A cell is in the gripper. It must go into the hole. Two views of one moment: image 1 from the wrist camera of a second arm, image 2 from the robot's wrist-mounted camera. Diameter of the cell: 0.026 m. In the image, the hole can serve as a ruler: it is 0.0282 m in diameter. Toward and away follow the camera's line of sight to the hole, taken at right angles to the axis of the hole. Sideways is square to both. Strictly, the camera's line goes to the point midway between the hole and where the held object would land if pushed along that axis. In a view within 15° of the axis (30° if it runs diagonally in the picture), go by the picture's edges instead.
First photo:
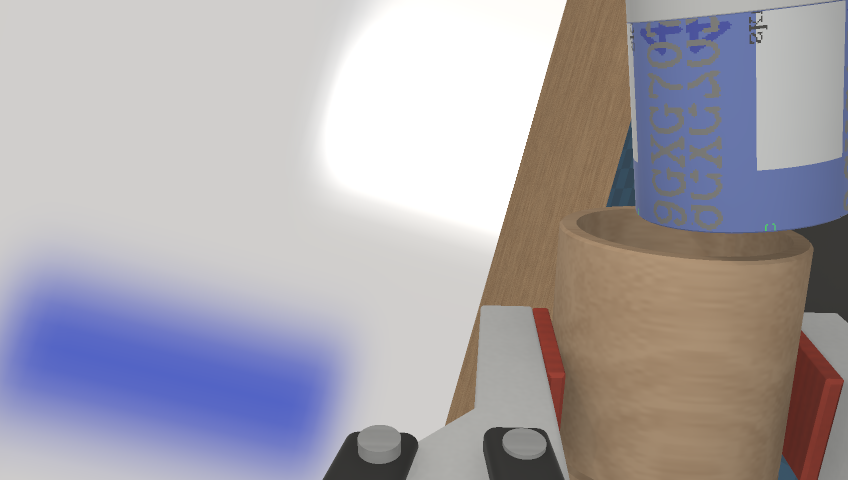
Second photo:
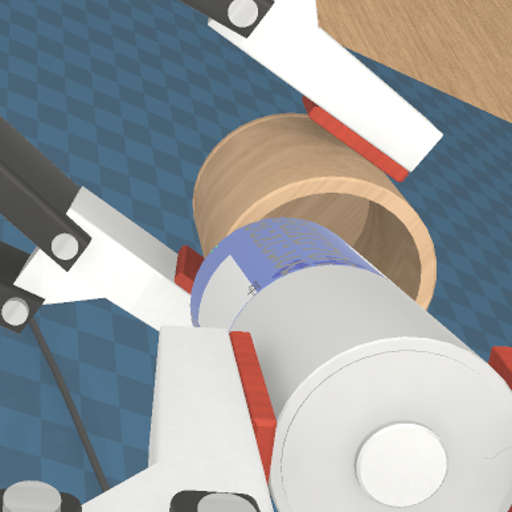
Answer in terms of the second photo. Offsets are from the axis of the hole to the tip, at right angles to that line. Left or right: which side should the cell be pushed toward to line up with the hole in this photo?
right

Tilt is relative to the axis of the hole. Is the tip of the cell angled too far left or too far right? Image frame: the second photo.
Too far left

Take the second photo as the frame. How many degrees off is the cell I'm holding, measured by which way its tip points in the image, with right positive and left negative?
-7°

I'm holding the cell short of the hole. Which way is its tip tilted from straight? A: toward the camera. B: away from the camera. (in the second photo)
B

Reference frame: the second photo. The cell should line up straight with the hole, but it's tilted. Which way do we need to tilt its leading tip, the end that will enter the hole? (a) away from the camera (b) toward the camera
b

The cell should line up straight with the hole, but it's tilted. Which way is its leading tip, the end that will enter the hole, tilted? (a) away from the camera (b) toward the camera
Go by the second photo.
a
